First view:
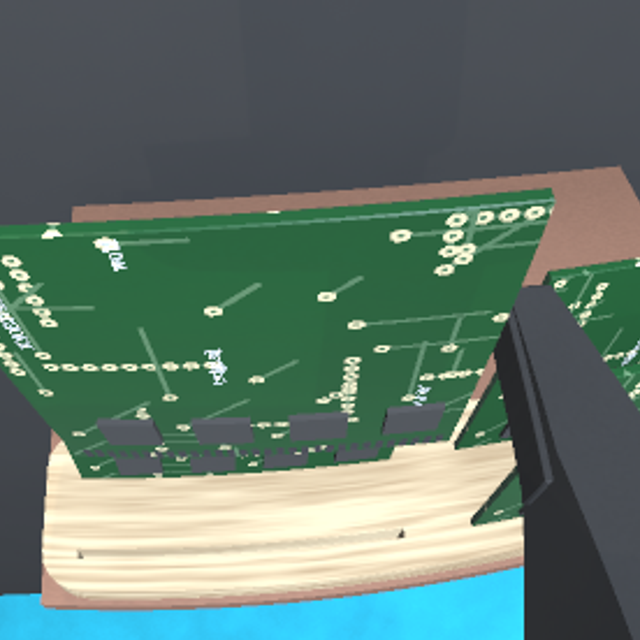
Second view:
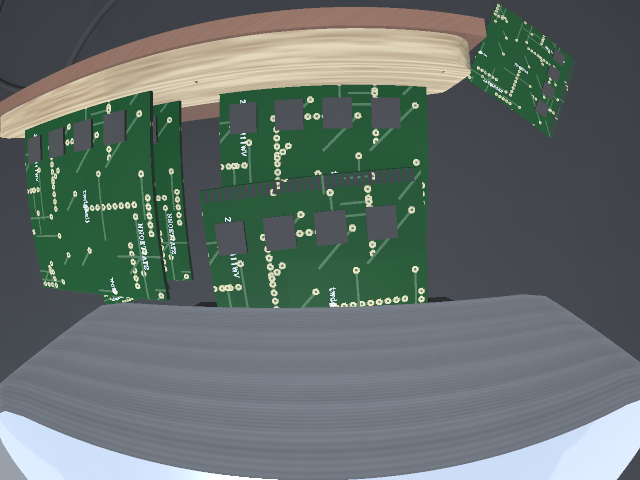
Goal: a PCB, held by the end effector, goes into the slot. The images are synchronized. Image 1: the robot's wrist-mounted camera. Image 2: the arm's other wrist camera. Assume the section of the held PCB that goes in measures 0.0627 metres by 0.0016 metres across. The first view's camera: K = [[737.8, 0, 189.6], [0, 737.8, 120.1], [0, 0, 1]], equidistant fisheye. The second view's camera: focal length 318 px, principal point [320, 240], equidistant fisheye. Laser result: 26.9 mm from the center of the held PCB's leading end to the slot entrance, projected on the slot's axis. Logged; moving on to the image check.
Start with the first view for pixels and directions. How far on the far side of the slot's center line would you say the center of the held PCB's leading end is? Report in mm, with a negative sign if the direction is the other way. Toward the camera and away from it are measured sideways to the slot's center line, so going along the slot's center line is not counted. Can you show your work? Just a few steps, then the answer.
The first view: leading end at [260, 451], slot at [241, 549]
The second view: leading end at [308, 176], slot at [316, 69]
Let g be the gap along the axis, d the offset away from the first view's camera, and s the offset to the right in the first view
s ≈ 2.4 mm
In the first view it looks 16.8 mm out along the axis: 0.26 g + 0.97 d - 0.03 s = 16.8
In the second view it looks 28.7 mm out along the axis: 0.95 g + 0.3 d - 0.01 s = 28.7
Solving: g = 27.0 mm, d = 10.1 mm
So: +10.1

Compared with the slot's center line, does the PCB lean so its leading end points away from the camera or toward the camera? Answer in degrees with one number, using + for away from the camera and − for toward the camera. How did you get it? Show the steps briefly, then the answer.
If it were straight, the PCB would be seen about 23° from end-on
It's seen about 18° from end-on
Its back end leans 23 - 18 = 5° toward the camera, so its leading end points away from the camera
So: +5

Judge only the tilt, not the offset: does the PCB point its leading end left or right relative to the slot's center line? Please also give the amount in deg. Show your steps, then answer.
Leading end at [260, 451]
50 mm back along its center line: [233, 309]
If it were straight, that would be at [270, 278]
The difference has a component of 36.2 px left
At about 9.16 px/mm, that's 36.2 / 9.16 = 4.0 mm
Its back end leans asin(4.0 / 50) = 5° that way, so its leading end points right
So: Right, 5°

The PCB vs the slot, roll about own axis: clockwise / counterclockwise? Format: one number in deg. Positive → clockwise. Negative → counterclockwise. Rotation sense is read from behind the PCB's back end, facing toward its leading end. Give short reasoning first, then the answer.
Across its leading end, its midline runs from [83, 452] to [441, 437]
Matched to the slot, that would run from [82, 463] to [439, 426]
So it's rolled about 4° clockwise
So: +4
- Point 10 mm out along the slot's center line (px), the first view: [242, 536]
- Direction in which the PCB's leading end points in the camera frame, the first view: [0.14, 0.69, 0.71]
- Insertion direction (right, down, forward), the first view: [0.05, 0.75, 0.66]
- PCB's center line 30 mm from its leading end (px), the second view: [319, 282]
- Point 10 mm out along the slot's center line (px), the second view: [317, 108]
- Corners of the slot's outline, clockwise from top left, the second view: [195, 81], [442, 70], [440, 73], [199, 83]
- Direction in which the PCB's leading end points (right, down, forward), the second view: [-0.10, -0.98, -0.15]
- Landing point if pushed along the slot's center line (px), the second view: [306, 80]
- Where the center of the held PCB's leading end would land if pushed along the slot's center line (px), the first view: [257, 501]

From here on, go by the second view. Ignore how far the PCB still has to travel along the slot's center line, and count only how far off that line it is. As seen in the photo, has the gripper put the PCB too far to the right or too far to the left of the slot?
It has put it too far to the left.

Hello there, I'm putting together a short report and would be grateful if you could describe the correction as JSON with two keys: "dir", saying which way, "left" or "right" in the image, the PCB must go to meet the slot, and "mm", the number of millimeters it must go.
{"dir": "right", "mm": 2.6}
